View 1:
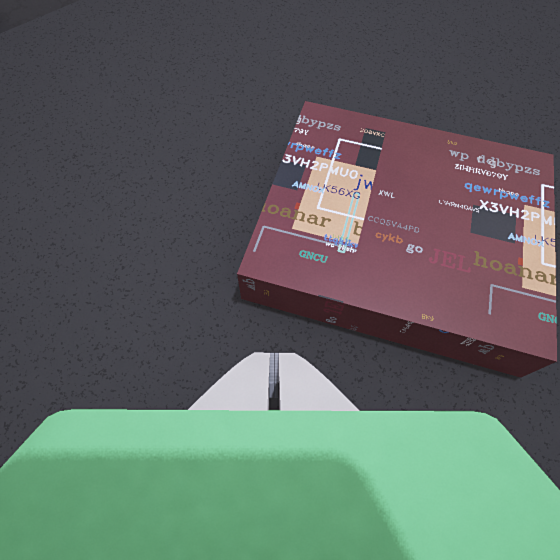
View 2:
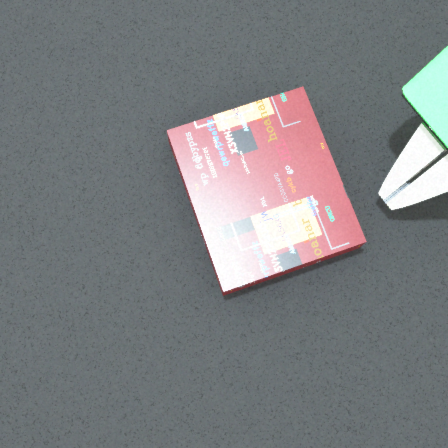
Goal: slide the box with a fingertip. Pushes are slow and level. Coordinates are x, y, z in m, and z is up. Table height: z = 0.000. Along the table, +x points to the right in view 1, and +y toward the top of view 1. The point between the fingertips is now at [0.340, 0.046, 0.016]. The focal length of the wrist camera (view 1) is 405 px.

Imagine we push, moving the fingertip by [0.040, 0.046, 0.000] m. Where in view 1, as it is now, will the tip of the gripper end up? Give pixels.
[368, 254]

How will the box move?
It slides along with almost no turn.

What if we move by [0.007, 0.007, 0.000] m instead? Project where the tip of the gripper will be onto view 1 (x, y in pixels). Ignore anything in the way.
[291, 341]

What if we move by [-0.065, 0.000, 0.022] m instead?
[75, 339]
